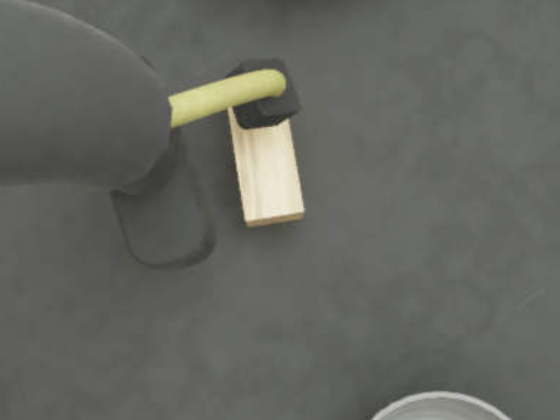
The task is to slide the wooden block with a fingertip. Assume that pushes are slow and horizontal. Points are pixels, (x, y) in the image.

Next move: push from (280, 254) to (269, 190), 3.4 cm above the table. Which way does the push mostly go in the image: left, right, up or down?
up

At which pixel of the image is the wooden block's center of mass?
(263, 151)

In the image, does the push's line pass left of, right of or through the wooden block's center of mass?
Through it

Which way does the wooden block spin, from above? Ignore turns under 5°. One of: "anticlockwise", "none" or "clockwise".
none
